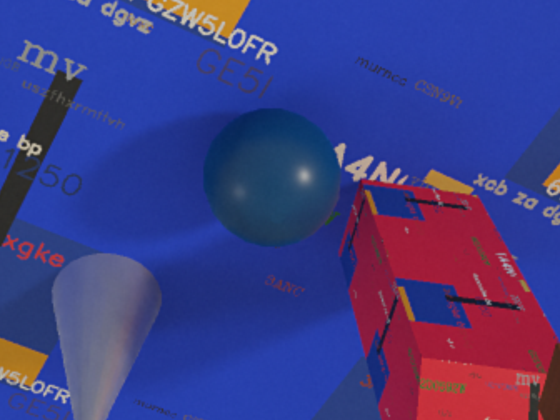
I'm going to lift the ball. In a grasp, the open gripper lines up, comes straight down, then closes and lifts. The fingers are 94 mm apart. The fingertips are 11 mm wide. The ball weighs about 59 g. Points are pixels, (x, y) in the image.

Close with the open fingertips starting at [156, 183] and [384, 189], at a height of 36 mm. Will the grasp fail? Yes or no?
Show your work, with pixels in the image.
Way in: clear.
The fingers overlap it by 22 mm from their tips.
Width at the pads: 54 mm
Once gripped, the pads press on it about 10° from head-on.
Weight: about 59 g
Center of mass: [271, 176], 1 mm horizontally from the middle of where it's gripped
The pads can hold that.
Answer: No
